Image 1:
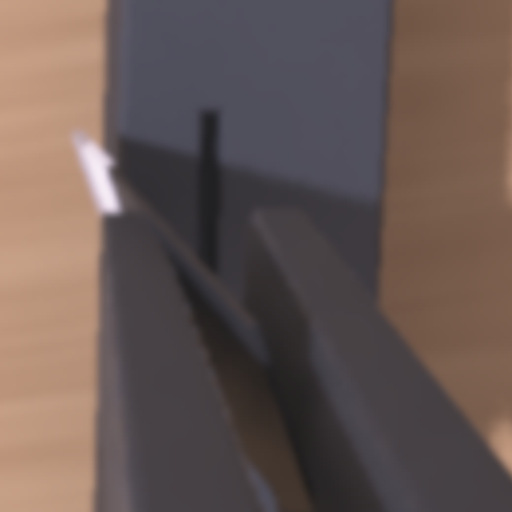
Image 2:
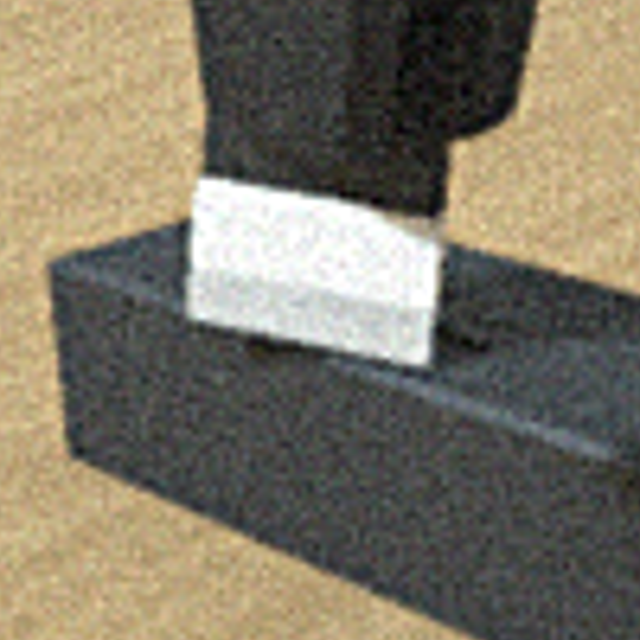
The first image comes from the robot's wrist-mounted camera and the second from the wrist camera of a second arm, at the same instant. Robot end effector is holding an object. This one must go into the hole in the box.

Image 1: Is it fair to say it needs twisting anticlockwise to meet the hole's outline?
No
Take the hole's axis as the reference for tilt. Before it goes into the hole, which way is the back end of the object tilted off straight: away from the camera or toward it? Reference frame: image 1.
The back end is tilted 4° away from the camera.
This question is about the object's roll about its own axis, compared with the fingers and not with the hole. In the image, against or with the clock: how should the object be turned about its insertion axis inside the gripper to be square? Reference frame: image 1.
with the clock
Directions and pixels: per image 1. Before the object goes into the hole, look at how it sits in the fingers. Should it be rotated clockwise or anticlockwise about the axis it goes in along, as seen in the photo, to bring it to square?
It should be rotated clockwise.
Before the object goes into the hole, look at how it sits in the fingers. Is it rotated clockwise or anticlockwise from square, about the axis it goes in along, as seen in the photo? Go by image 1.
It's rotated anticlockwise from square.
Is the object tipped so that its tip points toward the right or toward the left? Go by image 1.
Its tip points toward the left.
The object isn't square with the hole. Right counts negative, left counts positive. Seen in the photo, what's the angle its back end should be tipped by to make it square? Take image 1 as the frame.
11°
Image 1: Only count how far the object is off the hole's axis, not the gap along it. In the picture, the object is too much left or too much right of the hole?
Too much left
